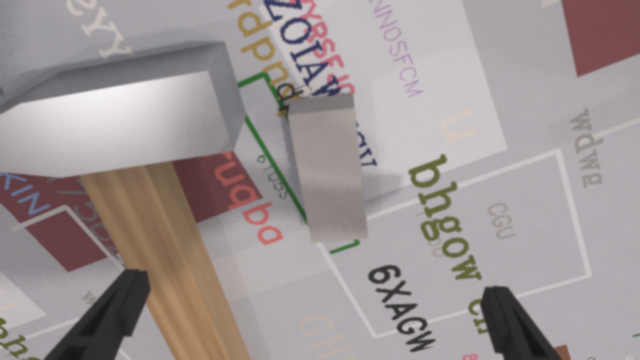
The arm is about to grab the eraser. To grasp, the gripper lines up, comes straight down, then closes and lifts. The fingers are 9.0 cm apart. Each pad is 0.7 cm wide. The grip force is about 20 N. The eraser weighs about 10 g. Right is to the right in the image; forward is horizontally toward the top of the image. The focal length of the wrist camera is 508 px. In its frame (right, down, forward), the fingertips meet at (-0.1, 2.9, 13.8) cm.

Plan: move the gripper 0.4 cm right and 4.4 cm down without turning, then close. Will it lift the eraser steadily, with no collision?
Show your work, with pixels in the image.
Open fingertips: (200, 189) and (462, 201)
Their height above the table: 1.4 cm
Way in: clear.
Between the pads: nothing. They close 0.3 cm short of it.
Answer: No
